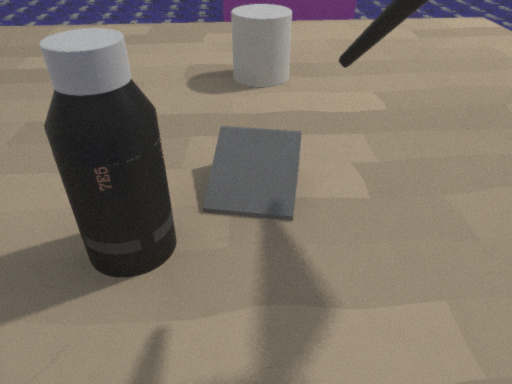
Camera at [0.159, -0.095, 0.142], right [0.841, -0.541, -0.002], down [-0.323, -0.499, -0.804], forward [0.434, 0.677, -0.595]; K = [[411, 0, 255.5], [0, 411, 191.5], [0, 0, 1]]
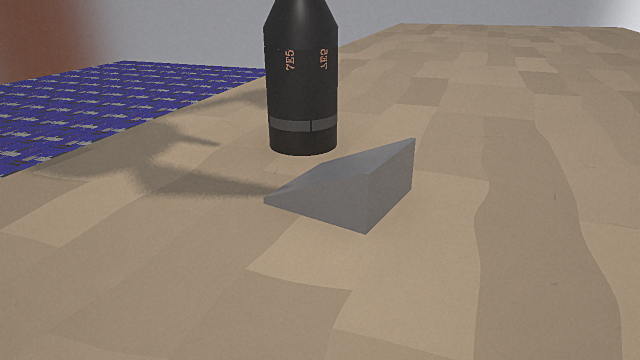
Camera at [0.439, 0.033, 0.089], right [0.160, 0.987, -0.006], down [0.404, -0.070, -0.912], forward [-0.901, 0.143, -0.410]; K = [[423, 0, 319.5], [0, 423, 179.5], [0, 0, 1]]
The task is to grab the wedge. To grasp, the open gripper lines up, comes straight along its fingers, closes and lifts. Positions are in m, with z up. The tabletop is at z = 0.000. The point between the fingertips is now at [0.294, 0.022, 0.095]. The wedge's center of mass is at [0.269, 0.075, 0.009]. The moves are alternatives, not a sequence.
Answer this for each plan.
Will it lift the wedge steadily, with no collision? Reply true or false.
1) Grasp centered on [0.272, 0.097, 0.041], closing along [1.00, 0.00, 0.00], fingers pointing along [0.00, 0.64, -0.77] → false
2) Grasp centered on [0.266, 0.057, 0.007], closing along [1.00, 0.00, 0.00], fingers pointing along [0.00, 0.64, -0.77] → false
